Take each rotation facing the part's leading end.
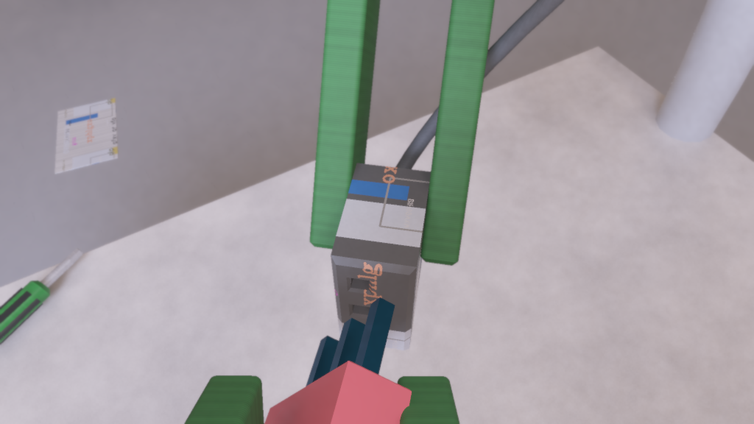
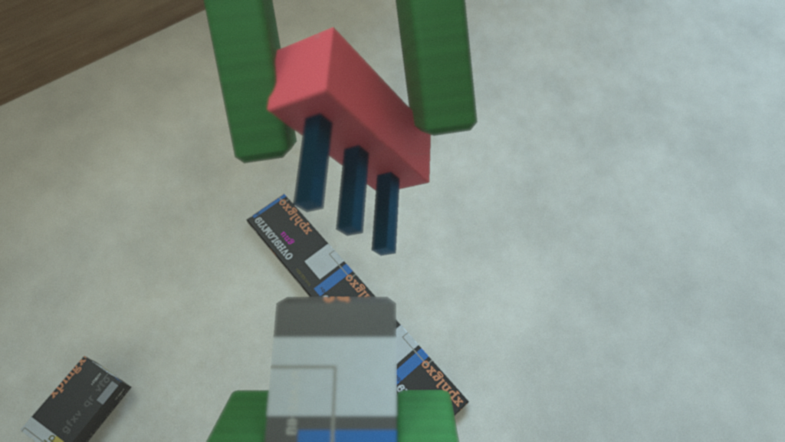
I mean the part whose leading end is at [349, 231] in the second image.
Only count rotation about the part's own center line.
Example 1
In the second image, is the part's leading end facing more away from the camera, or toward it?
toward
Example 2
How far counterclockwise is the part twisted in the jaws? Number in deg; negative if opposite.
31
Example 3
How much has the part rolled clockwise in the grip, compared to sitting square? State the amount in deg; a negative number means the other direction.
-31
